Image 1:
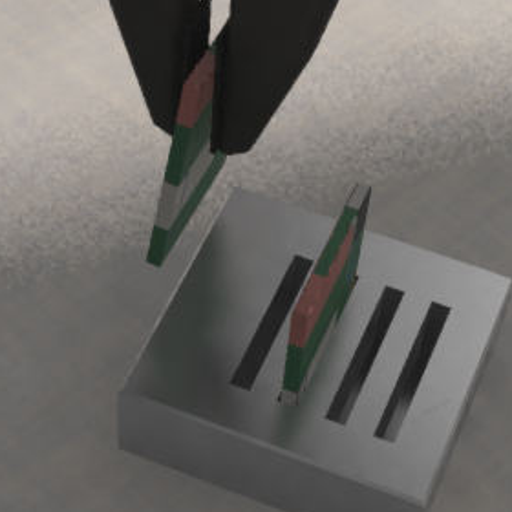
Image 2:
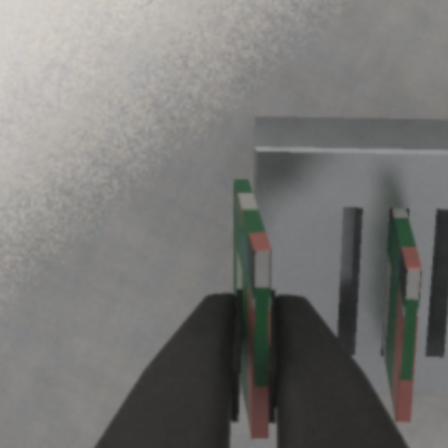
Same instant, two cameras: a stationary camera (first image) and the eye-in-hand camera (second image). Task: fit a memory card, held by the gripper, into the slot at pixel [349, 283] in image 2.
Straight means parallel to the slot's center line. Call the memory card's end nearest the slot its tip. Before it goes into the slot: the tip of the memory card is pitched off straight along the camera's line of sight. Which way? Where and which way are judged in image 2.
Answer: Away from the lens
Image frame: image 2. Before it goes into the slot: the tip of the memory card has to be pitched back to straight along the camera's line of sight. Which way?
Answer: Toward the lens
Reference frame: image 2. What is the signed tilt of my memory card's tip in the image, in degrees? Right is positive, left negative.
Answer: -6.0°
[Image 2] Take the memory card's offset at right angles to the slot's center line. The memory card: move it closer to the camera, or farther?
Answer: Farther
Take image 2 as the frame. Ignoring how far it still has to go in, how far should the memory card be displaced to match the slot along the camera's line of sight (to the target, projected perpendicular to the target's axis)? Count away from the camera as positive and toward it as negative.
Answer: +8.3 mm
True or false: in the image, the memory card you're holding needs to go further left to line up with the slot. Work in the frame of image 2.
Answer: False
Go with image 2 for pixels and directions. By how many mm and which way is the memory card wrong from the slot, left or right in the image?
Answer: 15.8 mm left
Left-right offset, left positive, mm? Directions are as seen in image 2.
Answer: 15.8 mm
